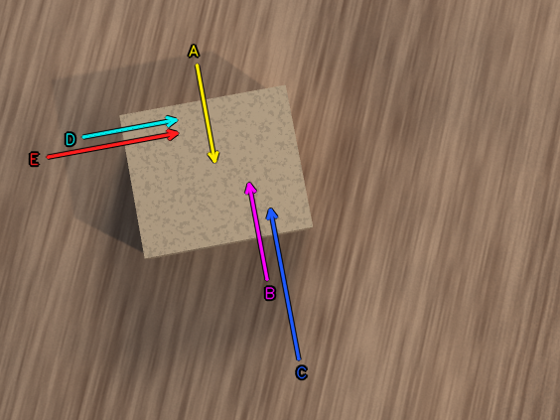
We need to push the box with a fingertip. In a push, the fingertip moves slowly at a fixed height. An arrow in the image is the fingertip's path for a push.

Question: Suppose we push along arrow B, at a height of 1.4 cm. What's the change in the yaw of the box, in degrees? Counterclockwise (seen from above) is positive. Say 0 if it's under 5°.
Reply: 19
